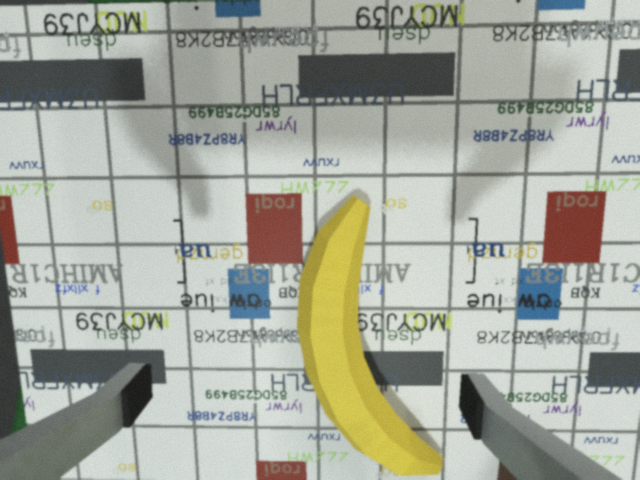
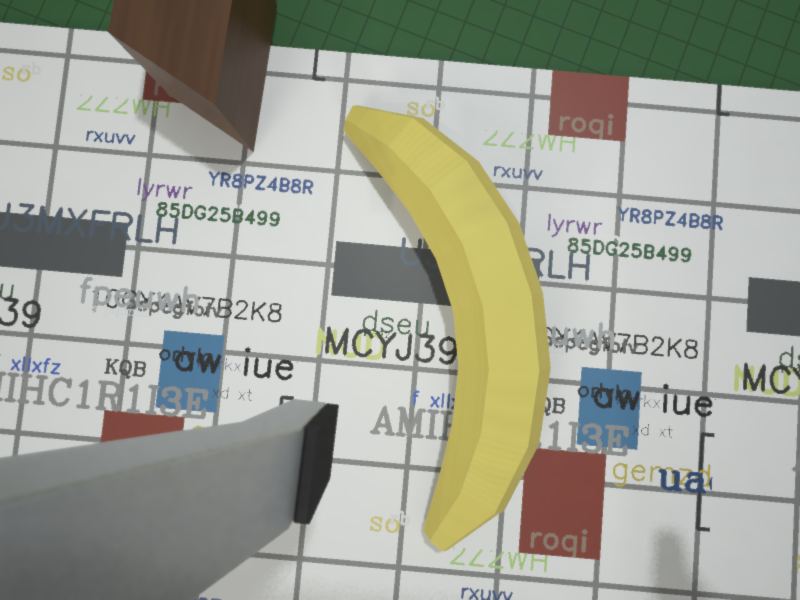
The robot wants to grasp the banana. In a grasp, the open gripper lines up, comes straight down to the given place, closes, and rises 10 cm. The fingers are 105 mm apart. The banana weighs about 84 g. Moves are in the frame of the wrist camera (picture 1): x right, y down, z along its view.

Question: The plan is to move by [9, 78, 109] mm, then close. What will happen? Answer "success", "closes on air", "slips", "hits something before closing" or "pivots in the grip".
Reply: hits something before closing
